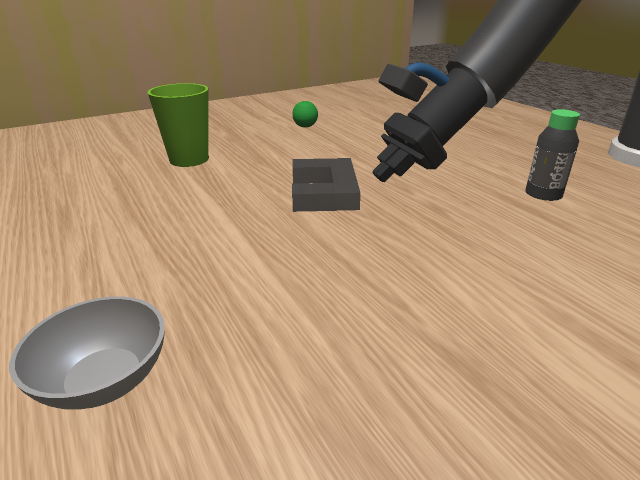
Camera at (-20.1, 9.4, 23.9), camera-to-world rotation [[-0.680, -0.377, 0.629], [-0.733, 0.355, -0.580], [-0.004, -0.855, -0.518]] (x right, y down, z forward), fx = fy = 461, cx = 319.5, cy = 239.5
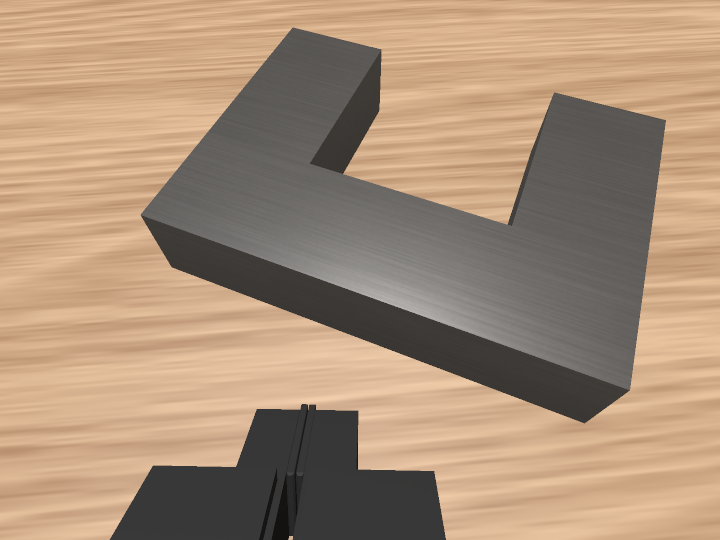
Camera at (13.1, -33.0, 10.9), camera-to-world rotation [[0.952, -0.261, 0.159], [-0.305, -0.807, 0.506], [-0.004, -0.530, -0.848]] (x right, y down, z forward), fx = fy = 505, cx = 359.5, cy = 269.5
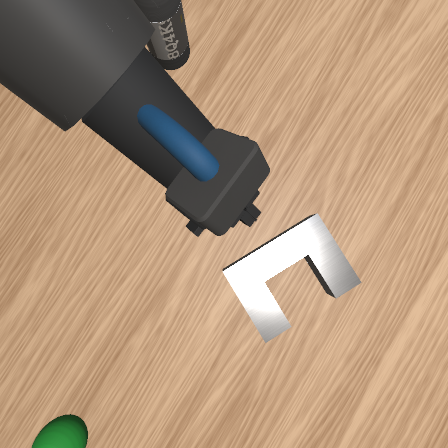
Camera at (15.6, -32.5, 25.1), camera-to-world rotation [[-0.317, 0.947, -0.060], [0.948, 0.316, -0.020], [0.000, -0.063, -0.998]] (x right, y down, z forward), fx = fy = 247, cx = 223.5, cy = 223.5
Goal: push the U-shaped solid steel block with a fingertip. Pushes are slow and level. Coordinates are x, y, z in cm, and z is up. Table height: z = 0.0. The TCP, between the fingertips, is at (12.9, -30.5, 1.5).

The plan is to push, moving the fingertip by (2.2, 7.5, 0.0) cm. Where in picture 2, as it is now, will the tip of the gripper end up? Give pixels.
(318, 130)

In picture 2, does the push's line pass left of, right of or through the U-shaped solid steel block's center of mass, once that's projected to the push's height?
Left of it

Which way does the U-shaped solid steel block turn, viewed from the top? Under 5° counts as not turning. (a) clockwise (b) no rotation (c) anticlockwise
a

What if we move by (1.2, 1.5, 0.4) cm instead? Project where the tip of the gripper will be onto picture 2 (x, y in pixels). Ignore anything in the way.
(350, 334)

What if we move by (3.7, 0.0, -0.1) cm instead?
(492, 374)

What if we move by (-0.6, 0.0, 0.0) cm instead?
(278, 443)

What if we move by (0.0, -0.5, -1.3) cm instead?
(321, 472)

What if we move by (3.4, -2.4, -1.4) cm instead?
(521, 518)

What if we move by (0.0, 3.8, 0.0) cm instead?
(265, 263)
